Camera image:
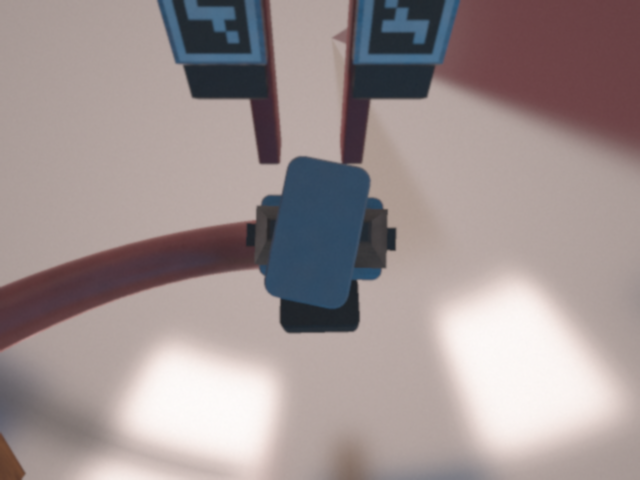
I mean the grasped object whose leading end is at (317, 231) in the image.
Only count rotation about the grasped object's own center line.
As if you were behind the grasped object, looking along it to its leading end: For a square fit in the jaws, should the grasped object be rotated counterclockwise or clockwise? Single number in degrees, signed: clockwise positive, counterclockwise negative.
10

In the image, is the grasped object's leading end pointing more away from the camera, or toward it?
Toward
